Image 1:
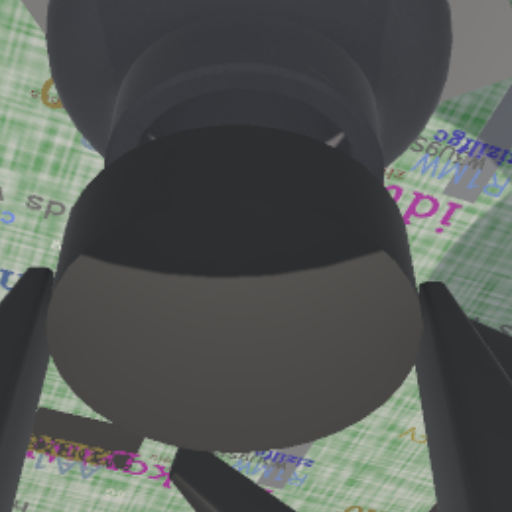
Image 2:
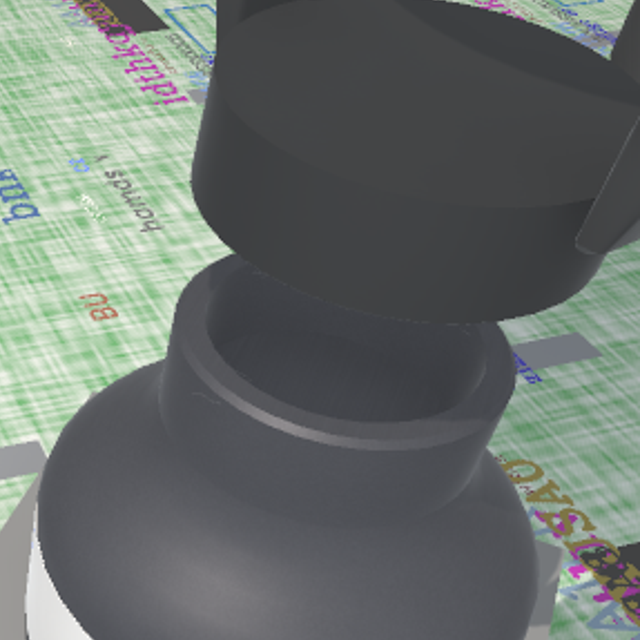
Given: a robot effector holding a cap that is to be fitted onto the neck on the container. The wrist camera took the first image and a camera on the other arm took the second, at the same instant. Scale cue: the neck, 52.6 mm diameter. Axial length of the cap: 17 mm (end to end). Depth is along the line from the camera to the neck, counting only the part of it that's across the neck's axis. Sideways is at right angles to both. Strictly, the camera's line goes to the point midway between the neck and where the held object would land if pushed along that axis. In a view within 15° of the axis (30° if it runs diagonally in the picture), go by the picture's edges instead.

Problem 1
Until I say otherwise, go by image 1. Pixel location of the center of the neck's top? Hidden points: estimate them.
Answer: [244, 182]
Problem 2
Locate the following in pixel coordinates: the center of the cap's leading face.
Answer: [236, 259]
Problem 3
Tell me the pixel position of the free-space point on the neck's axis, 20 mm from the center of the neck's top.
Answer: [241, 259]
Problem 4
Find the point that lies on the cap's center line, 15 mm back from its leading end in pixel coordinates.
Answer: [235, 328]
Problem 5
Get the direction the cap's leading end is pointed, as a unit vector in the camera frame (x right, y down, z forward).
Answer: [-0.02, -0.59, 0.81]
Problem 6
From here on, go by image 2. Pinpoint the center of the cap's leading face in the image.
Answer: [390, 200]
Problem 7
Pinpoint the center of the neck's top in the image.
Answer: [343, 330]
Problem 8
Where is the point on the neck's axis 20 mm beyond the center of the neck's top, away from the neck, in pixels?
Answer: [380, 220]
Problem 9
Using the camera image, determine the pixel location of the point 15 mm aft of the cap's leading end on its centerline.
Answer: [425, 103]
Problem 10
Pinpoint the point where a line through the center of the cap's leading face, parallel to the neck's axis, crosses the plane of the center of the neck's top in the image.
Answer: [348, 323]
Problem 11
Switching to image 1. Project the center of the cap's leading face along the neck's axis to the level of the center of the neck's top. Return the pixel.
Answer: [240, 173]
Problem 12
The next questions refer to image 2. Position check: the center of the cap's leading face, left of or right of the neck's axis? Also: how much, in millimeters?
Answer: right, 0.5 mm
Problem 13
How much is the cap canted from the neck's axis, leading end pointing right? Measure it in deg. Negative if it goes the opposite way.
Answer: -1
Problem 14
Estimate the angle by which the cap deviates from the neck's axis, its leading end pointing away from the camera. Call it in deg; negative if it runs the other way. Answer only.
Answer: 1
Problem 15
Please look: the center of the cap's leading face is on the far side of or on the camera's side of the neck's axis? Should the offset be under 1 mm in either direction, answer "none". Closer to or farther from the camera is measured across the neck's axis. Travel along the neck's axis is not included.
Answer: far side
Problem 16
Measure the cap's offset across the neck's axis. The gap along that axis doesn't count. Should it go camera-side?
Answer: Yes.
